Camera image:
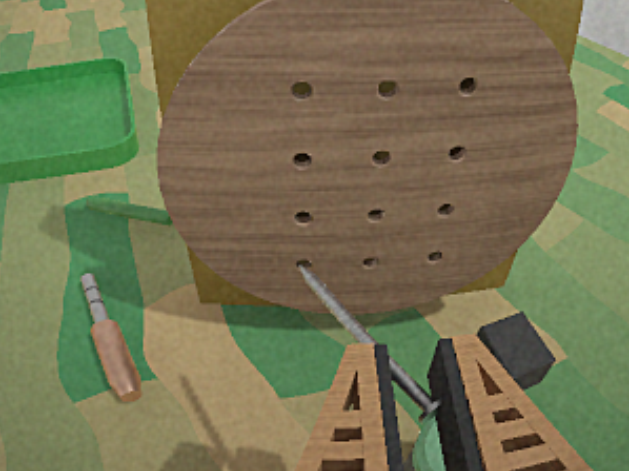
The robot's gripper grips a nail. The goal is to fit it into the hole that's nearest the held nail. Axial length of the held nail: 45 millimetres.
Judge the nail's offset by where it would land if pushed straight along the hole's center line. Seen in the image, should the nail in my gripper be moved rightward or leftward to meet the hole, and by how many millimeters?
Rightward, 1 mm
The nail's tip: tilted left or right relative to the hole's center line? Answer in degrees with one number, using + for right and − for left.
-31
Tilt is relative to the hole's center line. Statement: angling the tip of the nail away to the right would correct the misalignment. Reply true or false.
true
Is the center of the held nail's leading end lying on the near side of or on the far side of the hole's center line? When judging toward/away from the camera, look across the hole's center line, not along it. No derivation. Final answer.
far side
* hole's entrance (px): (302, 161)
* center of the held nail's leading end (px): (300, 265)
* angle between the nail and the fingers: 32°
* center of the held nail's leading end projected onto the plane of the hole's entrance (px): (298, 177)
